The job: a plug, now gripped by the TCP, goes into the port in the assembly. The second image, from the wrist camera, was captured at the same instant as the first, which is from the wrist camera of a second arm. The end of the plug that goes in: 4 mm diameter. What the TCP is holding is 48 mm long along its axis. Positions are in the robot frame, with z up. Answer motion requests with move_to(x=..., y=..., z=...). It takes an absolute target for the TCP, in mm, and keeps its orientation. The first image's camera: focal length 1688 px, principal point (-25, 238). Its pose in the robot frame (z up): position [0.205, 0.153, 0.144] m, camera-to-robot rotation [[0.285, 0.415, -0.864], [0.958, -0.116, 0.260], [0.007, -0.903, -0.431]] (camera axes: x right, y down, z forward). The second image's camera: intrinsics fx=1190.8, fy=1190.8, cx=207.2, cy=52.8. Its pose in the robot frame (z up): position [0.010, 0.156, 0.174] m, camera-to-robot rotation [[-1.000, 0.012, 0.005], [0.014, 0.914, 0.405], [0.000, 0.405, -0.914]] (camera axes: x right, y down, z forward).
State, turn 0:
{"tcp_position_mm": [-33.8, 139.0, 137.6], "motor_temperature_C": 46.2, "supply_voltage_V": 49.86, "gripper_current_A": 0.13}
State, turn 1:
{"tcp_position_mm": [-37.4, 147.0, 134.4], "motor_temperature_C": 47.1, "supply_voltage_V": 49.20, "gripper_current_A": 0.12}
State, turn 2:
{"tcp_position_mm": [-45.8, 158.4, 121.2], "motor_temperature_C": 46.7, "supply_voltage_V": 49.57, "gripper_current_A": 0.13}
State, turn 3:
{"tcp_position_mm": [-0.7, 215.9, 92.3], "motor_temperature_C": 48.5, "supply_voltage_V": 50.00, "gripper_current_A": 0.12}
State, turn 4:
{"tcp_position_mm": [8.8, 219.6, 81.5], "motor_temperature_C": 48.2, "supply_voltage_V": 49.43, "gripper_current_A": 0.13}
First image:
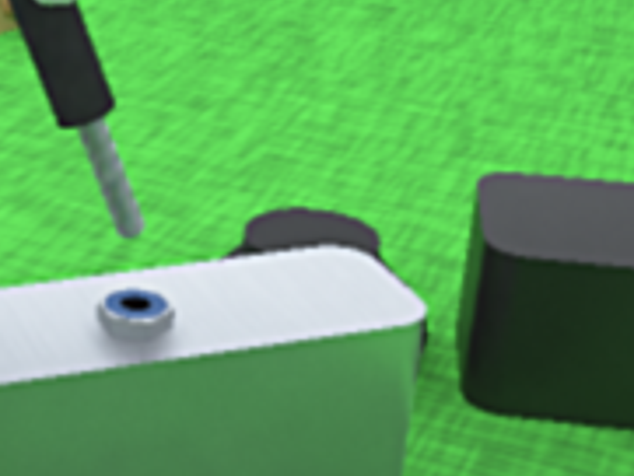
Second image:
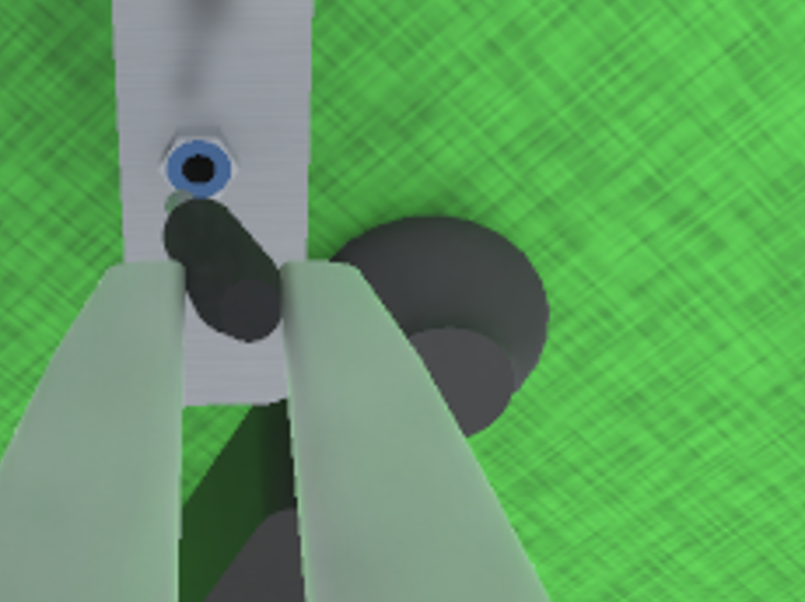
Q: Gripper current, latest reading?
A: 0.13 A
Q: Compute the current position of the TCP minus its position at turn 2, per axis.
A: [54.6, 61.2, -39.7]
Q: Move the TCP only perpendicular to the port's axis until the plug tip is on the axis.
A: move_to(x=6.6, y=221.5, z=81.5)
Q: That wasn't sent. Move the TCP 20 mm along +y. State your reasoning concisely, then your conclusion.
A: Now at [8.8, 219.6, 81.5]
Move by [0.0, 20.0, 0.0]
x: 8.8 + 0.0 = 8.8
y: 219.6 + 20.0 = 239.6
z: 81.5 + 0.0 = 81.5
Answer: move_to(x=8.8, y=239.6, z=81.5)
